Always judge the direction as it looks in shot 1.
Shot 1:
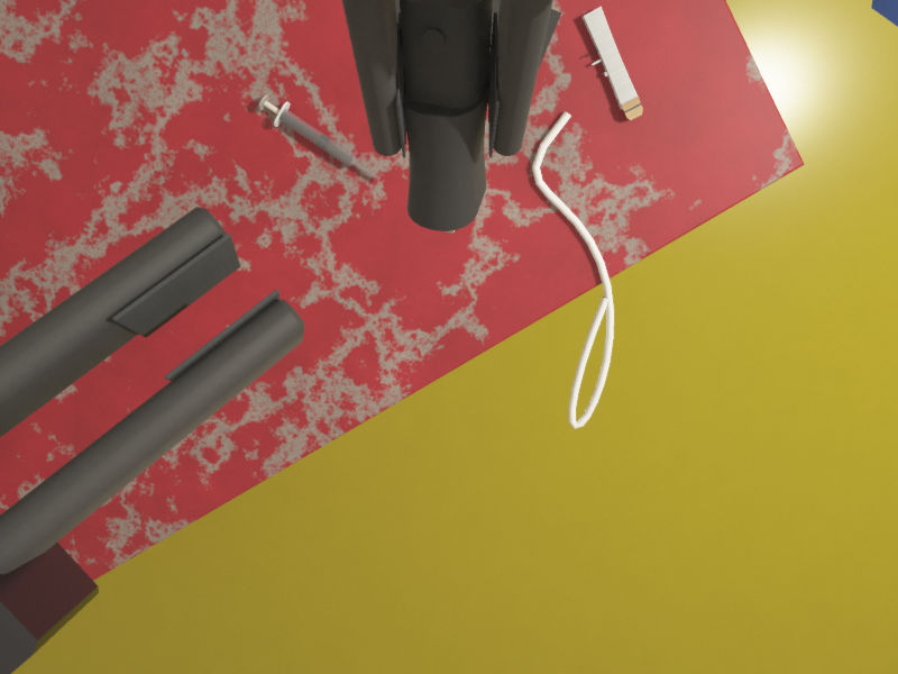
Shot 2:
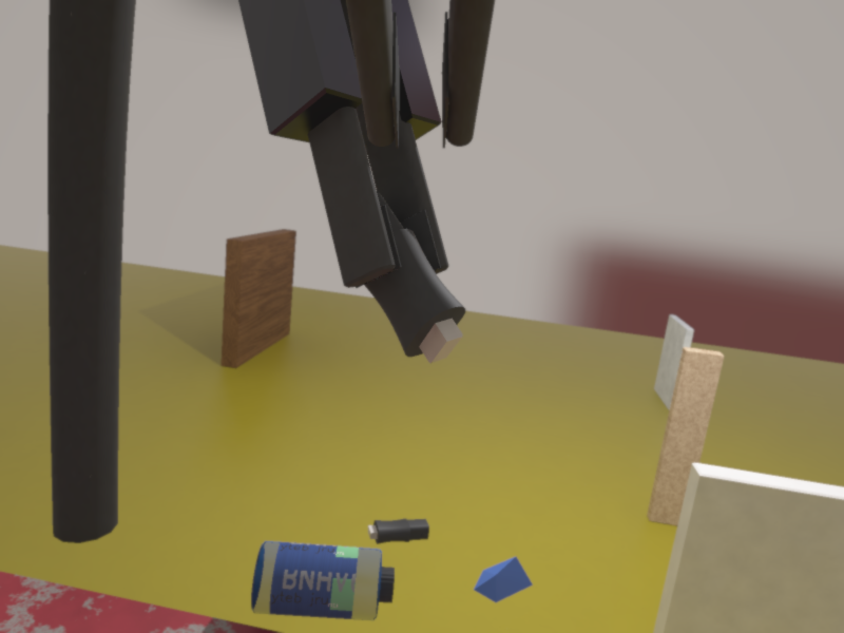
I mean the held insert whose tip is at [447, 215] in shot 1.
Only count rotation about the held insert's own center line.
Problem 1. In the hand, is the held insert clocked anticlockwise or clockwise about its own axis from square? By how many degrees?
15° clockwise
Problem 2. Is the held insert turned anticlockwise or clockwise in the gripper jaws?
clockwise
